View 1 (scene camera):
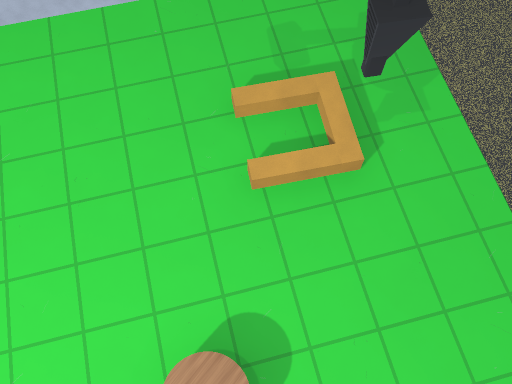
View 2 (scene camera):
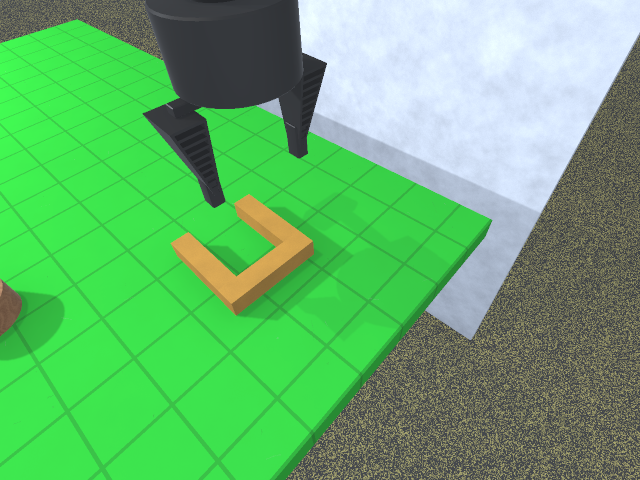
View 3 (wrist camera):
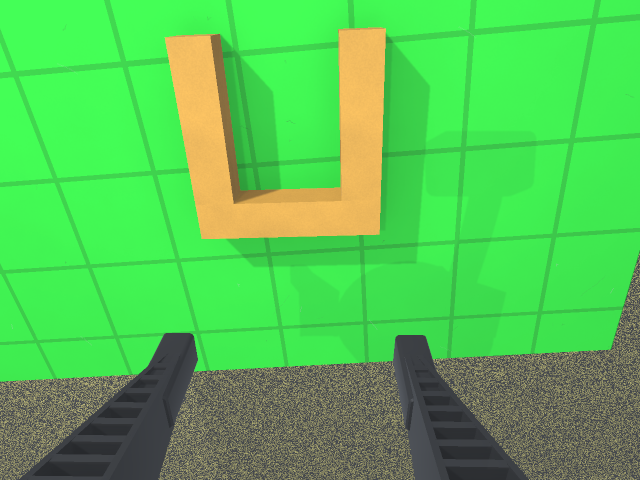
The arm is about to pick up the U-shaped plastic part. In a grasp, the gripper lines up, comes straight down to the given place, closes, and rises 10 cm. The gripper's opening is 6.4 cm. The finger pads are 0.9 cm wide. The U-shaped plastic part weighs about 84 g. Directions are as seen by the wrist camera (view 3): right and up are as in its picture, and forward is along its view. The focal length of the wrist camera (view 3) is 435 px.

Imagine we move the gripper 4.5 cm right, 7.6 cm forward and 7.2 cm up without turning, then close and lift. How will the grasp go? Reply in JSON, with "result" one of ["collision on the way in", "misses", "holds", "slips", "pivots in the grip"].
{"result": "holds"}
